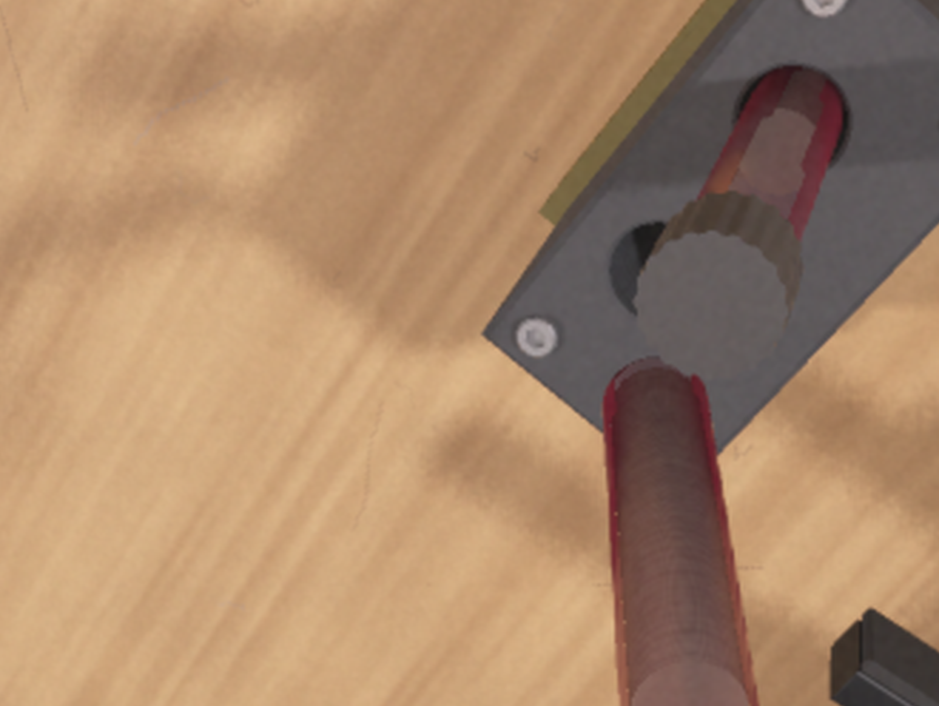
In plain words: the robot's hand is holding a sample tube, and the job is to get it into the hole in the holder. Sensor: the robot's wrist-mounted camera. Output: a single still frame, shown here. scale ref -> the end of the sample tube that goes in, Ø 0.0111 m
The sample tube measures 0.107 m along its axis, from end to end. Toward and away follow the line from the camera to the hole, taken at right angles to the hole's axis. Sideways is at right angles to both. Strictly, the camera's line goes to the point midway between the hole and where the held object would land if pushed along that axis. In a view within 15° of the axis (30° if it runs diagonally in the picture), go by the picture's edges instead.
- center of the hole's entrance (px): (659, 275)
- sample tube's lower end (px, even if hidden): (655, 402)
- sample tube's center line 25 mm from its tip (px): (667, 512)
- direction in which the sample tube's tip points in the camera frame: [0.00, -0.54, 0.84]
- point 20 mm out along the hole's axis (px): (628, 335)
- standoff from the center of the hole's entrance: 37.0 mm
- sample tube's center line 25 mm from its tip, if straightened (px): (607, 506)
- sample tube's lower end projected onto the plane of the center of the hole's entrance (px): (710, 282)

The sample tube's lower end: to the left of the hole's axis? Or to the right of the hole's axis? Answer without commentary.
right

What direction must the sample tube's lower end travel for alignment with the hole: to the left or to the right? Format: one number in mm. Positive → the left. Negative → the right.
+5.8

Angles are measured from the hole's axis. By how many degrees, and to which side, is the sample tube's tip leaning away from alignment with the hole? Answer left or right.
12 degrees, left
